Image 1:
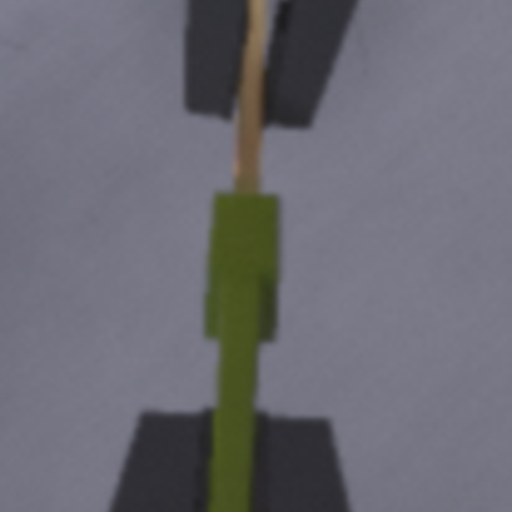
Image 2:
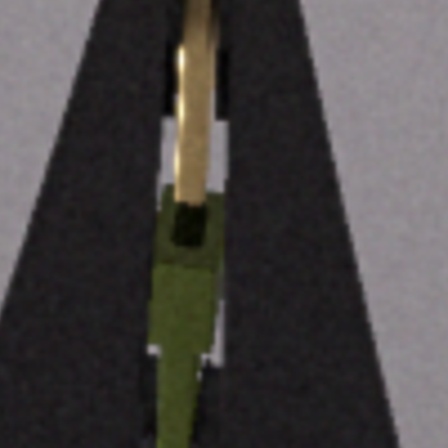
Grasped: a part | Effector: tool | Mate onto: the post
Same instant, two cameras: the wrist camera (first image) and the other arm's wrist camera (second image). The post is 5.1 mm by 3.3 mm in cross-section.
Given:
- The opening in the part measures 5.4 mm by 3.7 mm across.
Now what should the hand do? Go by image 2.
It's lined up and straight, so slide it straight on.
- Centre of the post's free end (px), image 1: [247, 193]
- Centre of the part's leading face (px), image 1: [245, 227]
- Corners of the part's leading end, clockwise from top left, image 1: [213, 190], [281, 193], [277, 263], [210, 260]
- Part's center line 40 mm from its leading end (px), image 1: [230, 503]
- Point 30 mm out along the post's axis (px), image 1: [240, 371]
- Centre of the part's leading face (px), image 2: [190, 224]
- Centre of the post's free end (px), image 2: [192, 182]
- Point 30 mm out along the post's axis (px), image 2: [183, 366]
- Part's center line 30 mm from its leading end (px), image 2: [179, 402]
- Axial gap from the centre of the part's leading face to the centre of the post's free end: 7 mm
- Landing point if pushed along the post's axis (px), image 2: [192, 182]
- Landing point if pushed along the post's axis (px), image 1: [247, 193]
